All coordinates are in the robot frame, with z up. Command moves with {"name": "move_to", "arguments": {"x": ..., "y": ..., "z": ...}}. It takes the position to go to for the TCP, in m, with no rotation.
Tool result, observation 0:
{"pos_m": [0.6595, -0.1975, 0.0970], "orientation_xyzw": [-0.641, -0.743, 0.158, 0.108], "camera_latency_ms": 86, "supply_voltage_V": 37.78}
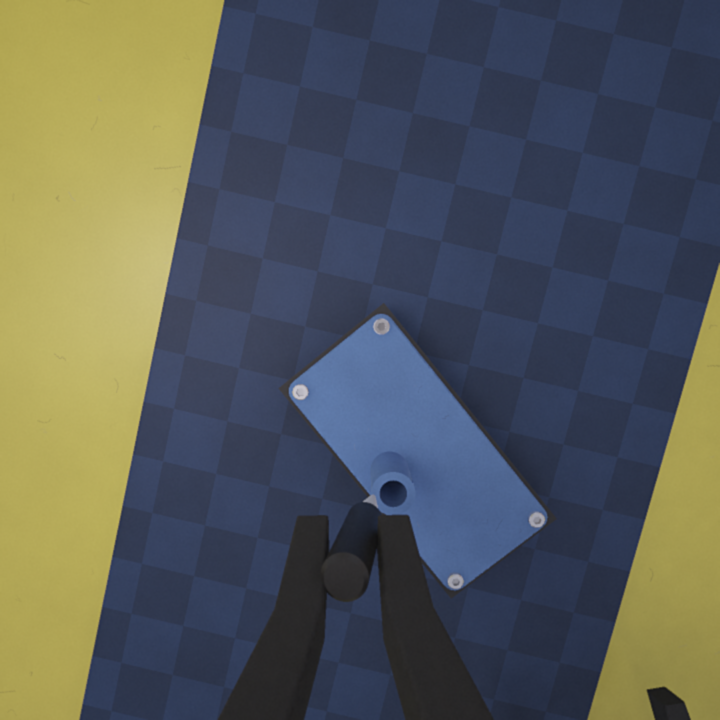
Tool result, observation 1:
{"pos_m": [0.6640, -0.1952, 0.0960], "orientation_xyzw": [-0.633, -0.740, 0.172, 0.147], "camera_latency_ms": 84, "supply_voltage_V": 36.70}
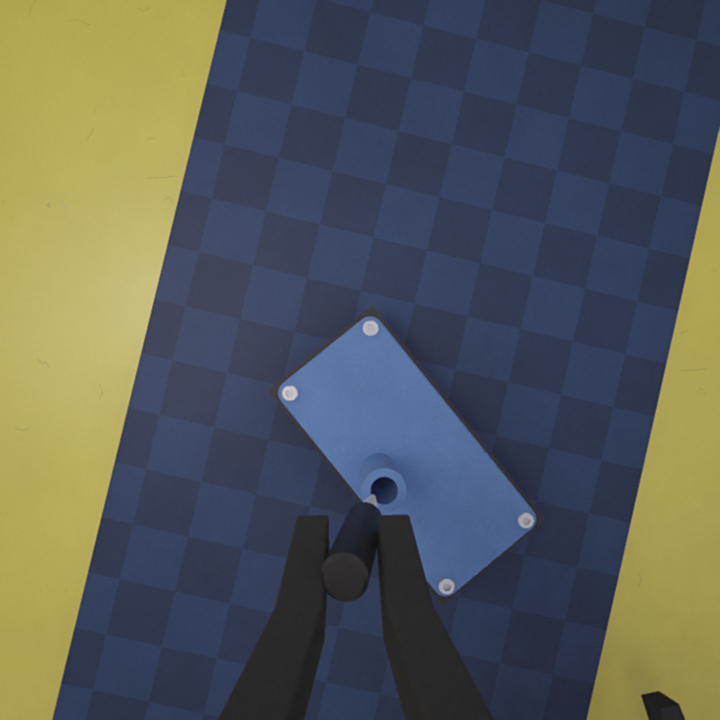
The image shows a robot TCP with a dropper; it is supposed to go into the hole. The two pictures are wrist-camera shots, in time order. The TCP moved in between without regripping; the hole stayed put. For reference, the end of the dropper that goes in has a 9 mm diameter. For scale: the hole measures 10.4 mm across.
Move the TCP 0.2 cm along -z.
{"name": "move_to", "arguments": {"x": 0.6640, "y": -0.1952, "z": 0.0940}}
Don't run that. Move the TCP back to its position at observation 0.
{"name": "move_to", "arguments": {"x": 0.6595, "y": -0.1975, "z": 0.0970}}
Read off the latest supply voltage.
36.70 V
